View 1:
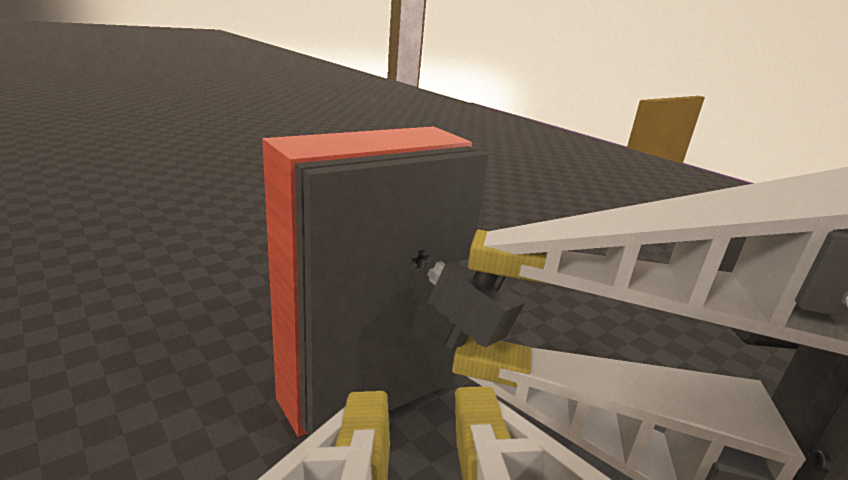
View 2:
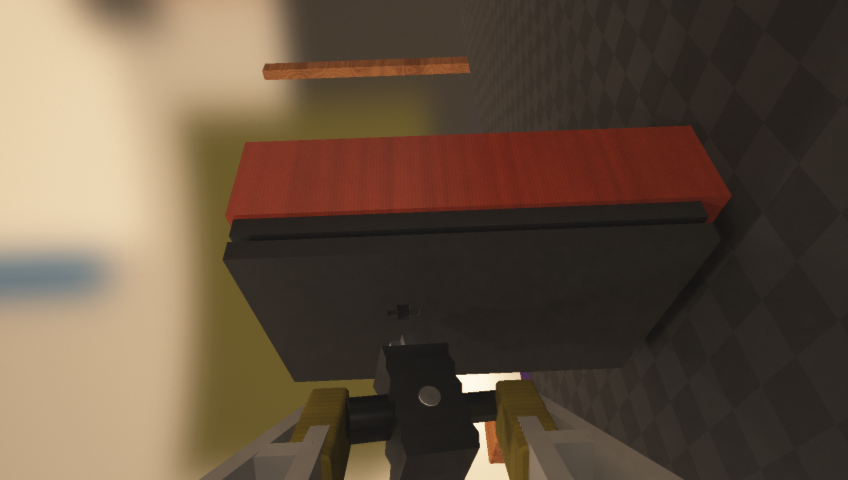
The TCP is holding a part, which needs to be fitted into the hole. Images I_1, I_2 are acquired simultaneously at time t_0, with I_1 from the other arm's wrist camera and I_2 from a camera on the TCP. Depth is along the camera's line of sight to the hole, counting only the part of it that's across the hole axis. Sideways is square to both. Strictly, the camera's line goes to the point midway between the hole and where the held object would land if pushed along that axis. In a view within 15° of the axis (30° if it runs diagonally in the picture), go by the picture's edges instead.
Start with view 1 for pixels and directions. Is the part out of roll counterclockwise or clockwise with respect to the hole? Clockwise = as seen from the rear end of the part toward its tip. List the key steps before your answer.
Across its tip, its midline runs from [430, 279] to [438, 261]
Matched to the hole, that would run from [432, 278] to [437, 261]
So it's rolled about 14° clockwise
Final answer: Clockwise

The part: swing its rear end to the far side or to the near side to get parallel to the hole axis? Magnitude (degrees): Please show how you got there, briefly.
If it were straight, the part would be seen about 47° from end-on
It's seen about 64° from end-on
Its rear end leans 64 - 47 = 17° to the far side, so its tip points to the near side
Final answer: 17° to the near side

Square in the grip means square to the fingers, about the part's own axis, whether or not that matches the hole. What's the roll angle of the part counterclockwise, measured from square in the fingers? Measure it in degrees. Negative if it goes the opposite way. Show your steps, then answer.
Across its tip, its midline runs from [430, 279] to [438, 261]
Square in the fingers, that would run from [432, 278] to [437, 261]
So it's rolled about 12° clockwise
Final answer: -12
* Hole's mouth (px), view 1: [420, 260]
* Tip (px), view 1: [434, 270]
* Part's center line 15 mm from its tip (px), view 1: [472, 299]
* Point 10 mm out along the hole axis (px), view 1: [439, 274]
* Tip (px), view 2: [404, 343]
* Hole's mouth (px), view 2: [403, 312]
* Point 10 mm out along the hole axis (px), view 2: [404, 355]
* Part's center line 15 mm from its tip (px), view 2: [420, 406]
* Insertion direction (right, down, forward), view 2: [-0.04, -0.79, 0.61]
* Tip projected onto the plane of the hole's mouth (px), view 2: [403, 312]
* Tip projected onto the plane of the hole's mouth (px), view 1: [420, 260]

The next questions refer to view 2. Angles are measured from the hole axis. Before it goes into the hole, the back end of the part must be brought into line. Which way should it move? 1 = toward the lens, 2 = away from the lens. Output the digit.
2
